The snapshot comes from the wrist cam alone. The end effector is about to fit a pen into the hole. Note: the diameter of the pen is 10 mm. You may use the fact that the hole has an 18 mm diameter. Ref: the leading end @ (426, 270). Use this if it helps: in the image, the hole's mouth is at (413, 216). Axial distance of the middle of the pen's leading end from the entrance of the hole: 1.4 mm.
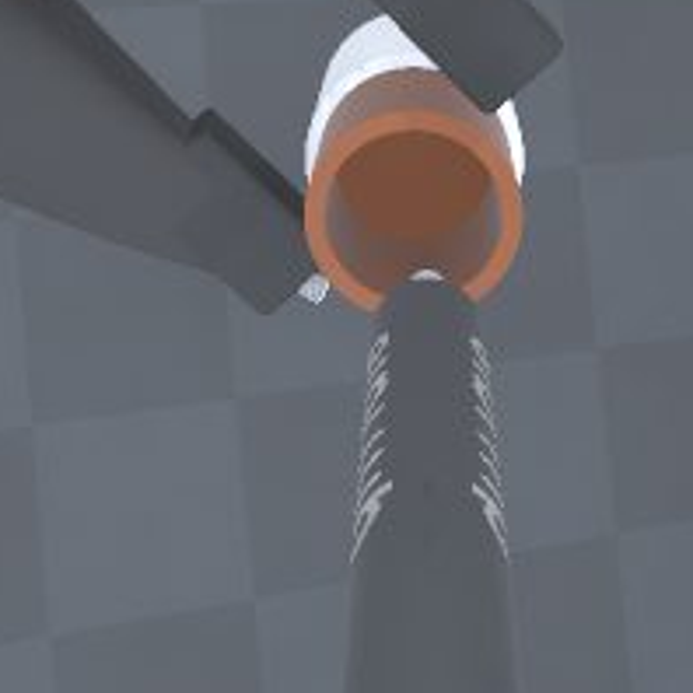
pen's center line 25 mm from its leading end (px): (428, 371)
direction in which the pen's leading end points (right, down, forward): [0.02, -0.24, 0.97]
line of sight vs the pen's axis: 19.7°
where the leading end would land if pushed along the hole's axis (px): (426, 265)
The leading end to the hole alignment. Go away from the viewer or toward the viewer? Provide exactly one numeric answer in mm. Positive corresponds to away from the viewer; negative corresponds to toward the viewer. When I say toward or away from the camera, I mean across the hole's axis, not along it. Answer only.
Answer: -5.2
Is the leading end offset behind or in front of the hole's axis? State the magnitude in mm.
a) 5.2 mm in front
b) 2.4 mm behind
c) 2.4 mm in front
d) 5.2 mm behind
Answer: d
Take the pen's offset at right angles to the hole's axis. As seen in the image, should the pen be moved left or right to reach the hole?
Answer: Left
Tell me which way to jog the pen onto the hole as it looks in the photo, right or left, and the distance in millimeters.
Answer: Left, 1.4 millimeters
